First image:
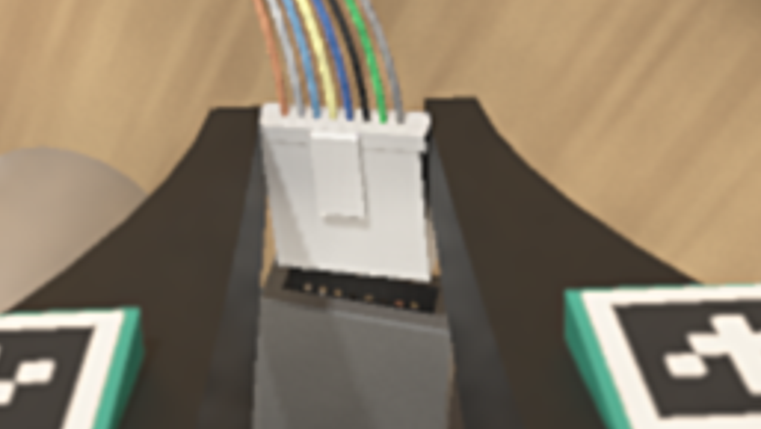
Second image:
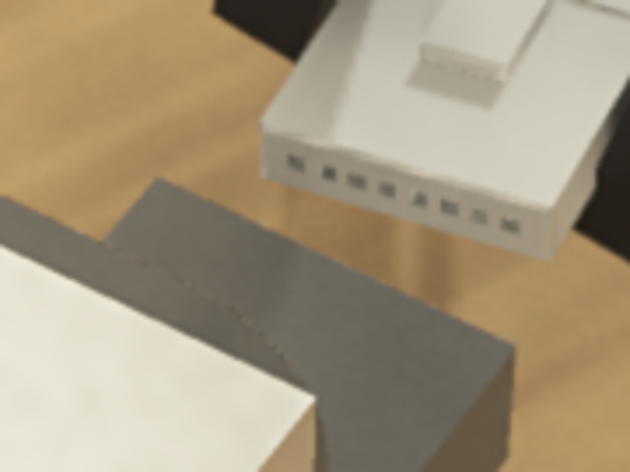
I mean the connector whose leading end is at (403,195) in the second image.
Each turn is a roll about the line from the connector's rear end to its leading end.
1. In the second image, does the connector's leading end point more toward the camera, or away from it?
toward

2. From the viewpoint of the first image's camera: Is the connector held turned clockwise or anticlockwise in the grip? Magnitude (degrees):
17.5° clockwise

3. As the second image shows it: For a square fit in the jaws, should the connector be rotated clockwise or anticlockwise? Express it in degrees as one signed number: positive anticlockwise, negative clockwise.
-17.5
